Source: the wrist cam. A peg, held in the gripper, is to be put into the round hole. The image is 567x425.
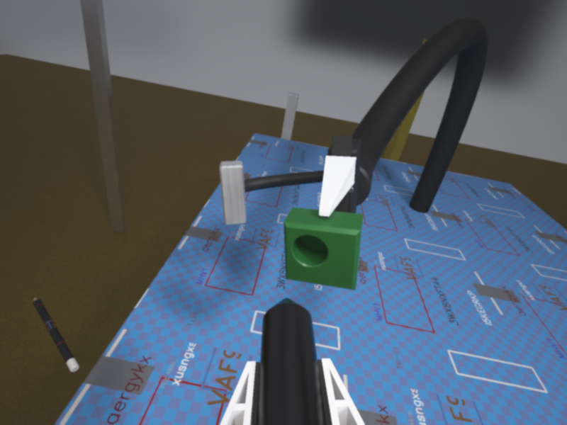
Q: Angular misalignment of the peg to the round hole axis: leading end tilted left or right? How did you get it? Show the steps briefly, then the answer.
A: Leading end at (286, 301)
50 mm back along its center line: (290, 411)
If it were straight, that would be at (243, 406)
The difference has a component of 45.4 px right
At about 3.19 px/mm, that's 45.4 / 3.19 = 14.2 mm
Its rear end leans asin(14.2 / 50) = 16° that way, so its leading end points left
Answer: Left

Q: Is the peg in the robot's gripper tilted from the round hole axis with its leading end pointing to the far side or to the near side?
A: Far side

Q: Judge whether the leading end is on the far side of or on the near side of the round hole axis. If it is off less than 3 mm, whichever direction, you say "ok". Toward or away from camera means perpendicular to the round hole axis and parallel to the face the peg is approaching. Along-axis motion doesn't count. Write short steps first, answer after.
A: Leading end at (286, 301), round hole at (309, 251)
Gap along the axis ≈ 60.3 mm
Pushed straight in, it lands at (313, 235)
Its miss has a component of 15.9 px to the near side
Scale that way ≈ 1.31 px/mm
Offset = 15.9 / 1.31 = 12.1 mm
Answer: Near side

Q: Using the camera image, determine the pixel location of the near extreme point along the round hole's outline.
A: (315, 237)

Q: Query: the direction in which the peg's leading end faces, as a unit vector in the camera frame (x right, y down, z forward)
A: [-0.02, -0.44, 0.90]

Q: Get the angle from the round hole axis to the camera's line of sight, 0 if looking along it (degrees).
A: 35

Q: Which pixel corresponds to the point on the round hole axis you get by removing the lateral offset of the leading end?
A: (282, 319)

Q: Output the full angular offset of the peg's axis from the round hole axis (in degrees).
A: 18
